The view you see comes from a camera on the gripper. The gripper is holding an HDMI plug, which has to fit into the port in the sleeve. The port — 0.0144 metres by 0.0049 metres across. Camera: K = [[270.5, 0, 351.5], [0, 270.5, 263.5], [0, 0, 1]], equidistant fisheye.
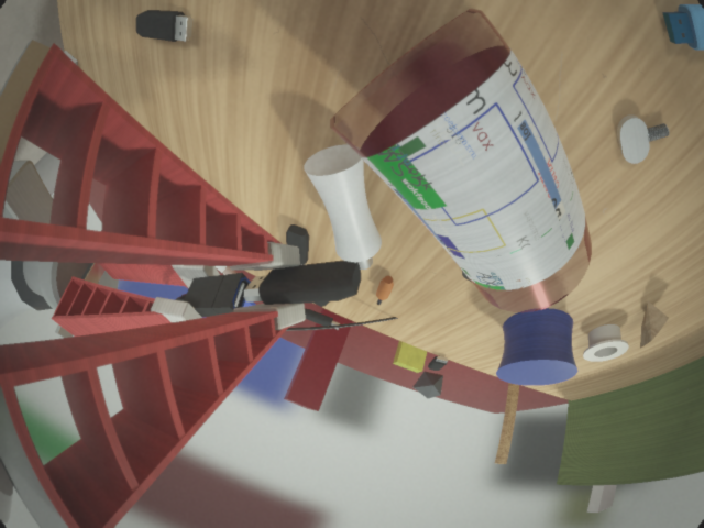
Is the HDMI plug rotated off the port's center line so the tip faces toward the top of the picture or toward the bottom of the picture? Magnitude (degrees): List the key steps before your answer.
Tip at x=251, y=287
30 mm back along its center line: x=317, y=281
If it were straight, that would be at x=317, y=281
The difference has a component of 0.0 px toward the bottom of the picture
At about 2.72 px/mm, that's 0.0 / 2.72 = 0.0 mm
Its back end leans asin(0.0 / 30) = 0° that way
=> 0°
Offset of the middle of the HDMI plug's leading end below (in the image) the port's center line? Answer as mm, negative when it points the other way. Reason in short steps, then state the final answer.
Tip at x=251, y=287, port at x=241, y=294
Gap along the axis ≈ 3.1 mm
Pushed straight in, it lands at x=246, y=287
Its miss has a component of 5.9 px toward the top of the picture
Scale that way ≈ 2.41 px/mm
Offset = 5.9 / 2.41 = 2.4 mm
=> -2.4
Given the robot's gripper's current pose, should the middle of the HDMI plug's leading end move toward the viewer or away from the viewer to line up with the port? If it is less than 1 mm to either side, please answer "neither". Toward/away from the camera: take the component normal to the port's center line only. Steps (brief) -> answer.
Tip at x=251, y=287, port at x=241, y=294
Gap along the axis ≈ 3.1 mm
Pushed straight in, it lands at x=246, y=287
Its miss has a component of 5.3 px away from the viewer
Scale that way ≈ 1.48 px/mm
Offset = 5.3 / 1.48 = 3.6 mm
=> toward
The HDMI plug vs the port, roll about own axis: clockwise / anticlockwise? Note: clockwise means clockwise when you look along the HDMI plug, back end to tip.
clockwise
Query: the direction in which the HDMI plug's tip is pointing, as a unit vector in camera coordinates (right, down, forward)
[-0.96, 0.11, 0.27]
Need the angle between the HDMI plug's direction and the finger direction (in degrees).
90
